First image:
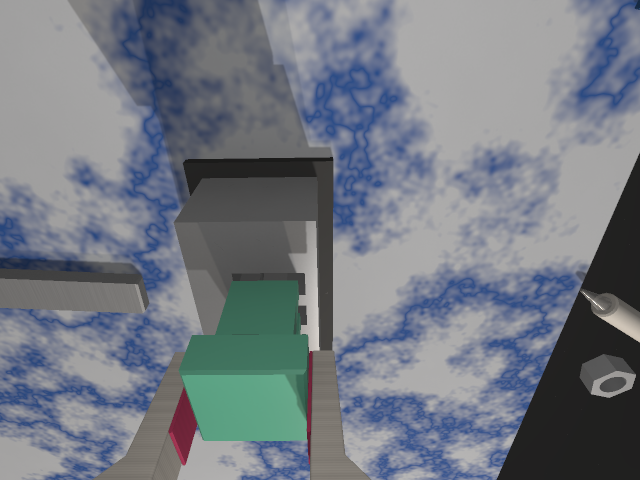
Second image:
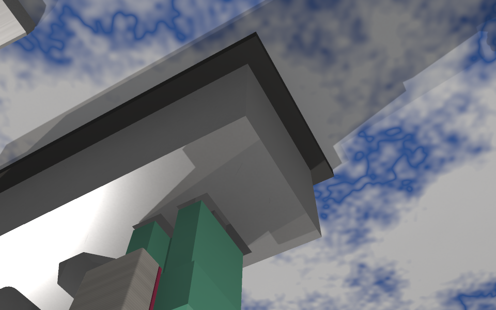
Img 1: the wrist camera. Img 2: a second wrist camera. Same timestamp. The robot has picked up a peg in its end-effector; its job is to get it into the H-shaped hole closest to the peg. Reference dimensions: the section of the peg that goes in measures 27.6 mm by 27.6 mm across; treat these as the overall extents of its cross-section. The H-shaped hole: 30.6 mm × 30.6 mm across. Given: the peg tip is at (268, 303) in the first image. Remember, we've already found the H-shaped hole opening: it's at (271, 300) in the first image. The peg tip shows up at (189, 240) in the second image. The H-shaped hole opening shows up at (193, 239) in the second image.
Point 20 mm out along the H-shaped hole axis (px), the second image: (186, 282)
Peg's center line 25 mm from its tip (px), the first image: (260, 348)
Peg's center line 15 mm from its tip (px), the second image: (183, 272)
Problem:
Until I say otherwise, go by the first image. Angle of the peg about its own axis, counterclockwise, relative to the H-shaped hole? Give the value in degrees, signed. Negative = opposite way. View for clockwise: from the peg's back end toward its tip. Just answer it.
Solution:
0
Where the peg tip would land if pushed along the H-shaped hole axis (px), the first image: (268, 301)
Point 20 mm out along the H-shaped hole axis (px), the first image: (265, 335)
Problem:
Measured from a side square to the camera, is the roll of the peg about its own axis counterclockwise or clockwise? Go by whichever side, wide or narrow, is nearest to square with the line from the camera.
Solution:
Counterclockwise
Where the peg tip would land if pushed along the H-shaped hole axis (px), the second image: (189, 237)
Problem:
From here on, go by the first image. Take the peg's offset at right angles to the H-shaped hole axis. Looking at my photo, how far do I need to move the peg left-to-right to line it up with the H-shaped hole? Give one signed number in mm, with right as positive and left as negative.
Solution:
+1 mm
